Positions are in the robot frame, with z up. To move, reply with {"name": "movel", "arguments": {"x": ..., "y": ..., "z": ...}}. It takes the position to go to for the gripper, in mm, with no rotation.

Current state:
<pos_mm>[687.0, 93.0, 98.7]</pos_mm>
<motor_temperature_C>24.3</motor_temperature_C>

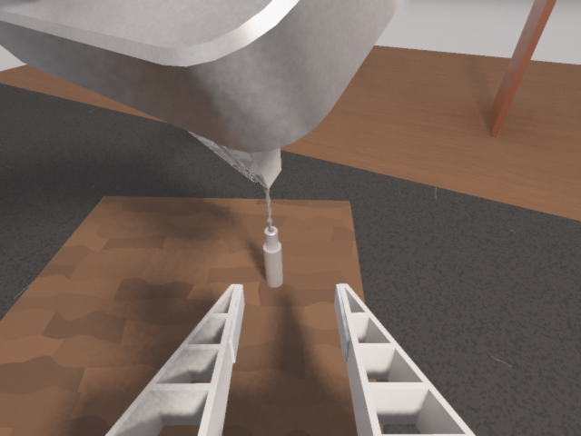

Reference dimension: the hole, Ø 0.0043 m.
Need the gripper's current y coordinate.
93.0
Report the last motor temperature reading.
24.3 C
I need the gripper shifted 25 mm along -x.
{"name": "movel", "arguments": {"x": 662.0, "y": 93.0, "z": 98.7}}
